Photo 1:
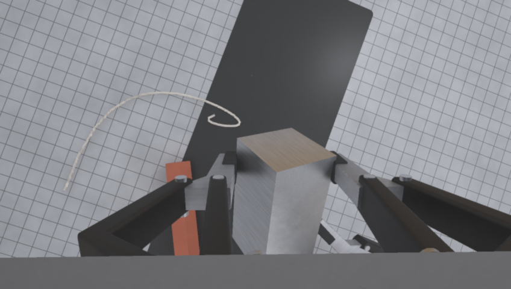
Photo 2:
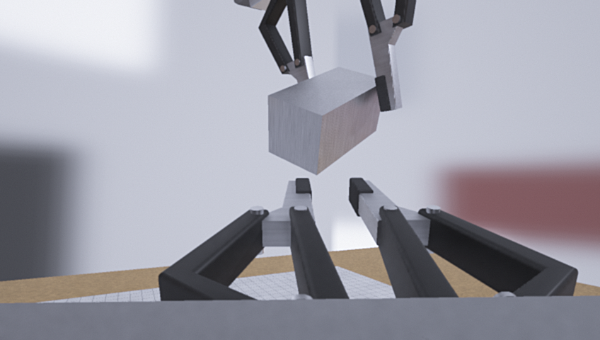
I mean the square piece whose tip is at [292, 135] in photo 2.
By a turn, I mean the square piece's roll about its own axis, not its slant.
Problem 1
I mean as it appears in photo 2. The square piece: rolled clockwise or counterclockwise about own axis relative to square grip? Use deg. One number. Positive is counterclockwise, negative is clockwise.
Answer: -30
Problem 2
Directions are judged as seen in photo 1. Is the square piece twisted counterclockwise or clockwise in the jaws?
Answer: Counterclockwise
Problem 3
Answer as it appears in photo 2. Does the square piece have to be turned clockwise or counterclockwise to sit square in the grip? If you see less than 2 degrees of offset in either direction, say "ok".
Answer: Counterclockwise
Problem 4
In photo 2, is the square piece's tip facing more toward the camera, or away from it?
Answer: Toward
